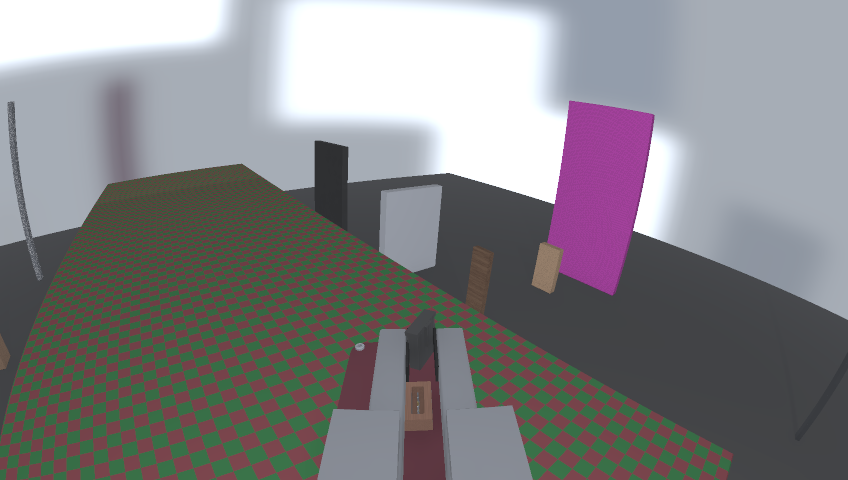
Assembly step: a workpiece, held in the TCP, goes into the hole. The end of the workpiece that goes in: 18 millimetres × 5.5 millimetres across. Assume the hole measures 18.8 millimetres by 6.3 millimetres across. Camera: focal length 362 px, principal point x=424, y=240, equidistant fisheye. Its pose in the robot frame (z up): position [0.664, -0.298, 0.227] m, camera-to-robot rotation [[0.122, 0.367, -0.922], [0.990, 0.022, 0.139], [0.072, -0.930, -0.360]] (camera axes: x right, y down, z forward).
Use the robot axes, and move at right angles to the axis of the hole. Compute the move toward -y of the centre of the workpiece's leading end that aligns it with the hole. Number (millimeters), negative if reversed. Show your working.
Move to the right ≈ -4.4 mm, along [0.06, 0.99, 0.13]
Move away from the viewer ≈ -12.1 mm, along [-1.00, 0.06, -0.01]
y: -4.4 × 0.99 + -12.1 × 0.06 = -5.1 mm
Final answer: +5.1
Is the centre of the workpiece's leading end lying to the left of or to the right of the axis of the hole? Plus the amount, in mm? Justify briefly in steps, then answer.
Leading end at x=423, y=357, hole at x=417, y=399
Gap along the axis ≈ 16.4 mm
Pushed straight in, it lands at x=425, y=382
Its miss has a component of 9.0 px to the right
Scale that way ≈ 2.03 px/mm
Offset = 9.0 / 2.03 = 4.4 mm
Final answer: Right, 4.4 mm
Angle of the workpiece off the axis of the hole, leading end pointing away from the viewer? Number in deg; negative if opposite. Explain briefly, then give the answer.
If it were straight, the workpiece would be seen about 50° from end-on
It's seen about 49° from end-on
Its tail end leans 50 - 49 = 1° toward the viewer, so its leading end points away from the viewer
Final answer: +1
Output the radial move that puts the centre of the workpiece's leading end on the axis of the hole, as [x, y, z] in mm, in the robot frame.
[11.9, -5.1, -0.5]
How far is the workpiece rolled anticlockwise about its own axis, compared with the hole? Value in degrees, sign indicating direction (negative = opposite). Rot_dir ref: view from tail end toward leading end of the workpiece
-27
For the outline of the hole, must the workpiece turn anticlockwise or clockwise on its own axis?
Anticlockwise
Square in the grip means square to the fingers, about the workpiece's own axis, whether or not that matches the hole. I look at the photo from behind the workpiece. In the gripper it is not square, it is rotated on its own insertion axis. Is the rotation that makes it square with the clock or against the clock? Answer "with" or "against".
against
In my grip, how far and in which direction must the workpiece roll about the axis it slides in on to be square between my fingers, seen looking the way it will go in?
27° counterclockwise
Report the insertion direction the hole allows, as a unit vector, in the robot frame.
[0.01, 0.12, -0.99]
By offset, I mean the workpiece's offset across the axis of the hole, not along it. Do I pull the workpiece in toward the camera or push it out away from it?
Pull it in toward the camera, 12.1 mm.
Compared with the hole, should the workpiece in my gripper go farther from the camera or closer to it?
It should go closer to the camera.
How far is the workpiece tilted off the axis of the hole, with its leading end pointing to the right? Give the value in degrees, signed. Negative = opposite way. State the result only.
0
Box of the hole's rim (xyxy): [410, 386, 424, 414]
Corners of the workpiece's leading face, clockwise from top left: x=426, y=345, x=436, y=348, x=420, y=371, x=409, y=367
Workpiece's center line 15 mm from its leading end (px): x=421, y=333
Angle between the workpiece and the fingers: 89 degrees
